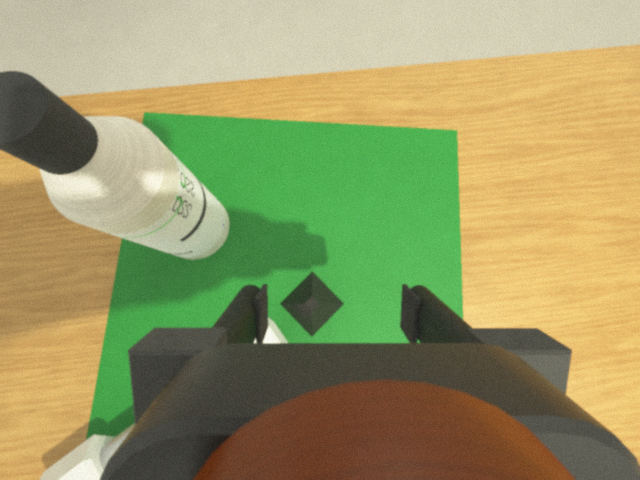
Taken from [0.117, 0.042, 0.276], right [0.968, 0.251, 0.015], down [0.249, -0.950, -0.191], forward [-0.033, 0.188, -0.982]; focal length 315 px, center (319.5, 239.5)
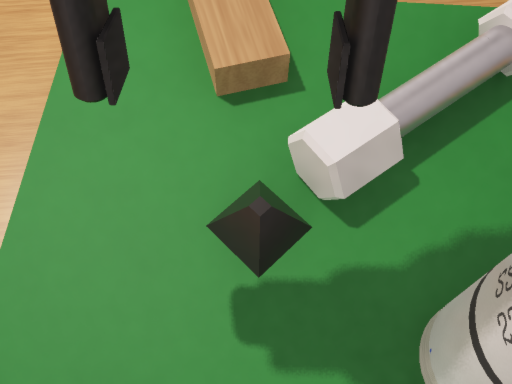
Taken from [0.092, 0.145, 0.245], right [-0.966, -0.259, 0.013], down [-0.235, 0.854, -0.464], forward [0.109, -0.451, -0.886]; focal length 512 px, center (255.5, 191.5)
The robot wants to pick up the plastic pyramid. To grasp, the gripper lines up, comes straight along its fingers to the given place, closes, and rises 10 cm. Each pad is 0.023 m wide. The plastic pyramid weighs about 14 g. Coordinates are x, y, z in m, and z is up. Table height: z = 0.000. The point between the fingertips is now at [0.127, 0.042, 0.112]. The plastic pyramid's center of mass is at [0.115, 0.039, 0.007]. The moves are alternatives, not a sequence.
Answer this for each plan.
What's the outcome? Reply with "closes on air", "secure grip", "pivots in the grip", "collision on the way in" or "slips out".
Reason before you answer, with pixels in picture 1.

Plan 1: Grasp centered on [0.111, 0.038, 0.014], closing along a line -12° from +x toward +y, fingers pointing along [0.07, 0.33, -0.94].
Open fingertips: [270, 285] and [344, 323]
Their height above the table: 0.014 m
Way in: clear.
The fingers overlap it by 0.010 m from their tips.
They meet a corner or a slope.
That's too steep for friction to hold.
Answer: slips out

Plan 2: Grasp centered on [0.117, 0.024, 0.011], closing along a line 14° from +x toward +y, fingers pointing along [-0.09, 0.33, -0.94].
Open fingertips: [267, 323] and [350, 323]
Their height above the table: 0.011 m
Way in: a finger hits the dumbbell at [258, 358].
Answer: collision on the way in
